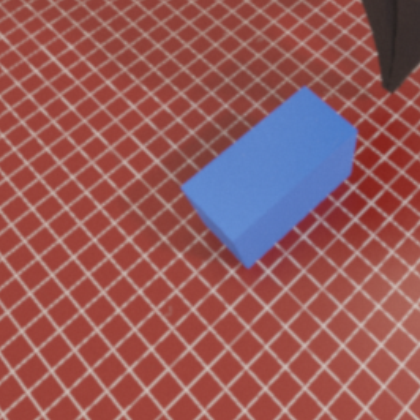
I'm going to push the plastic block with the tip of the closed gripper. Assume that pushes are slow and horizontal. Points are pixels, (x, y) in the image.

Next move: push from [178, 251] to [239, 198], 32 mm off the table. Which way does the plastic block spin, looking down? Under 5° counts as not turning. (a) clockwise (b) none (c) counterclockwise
b
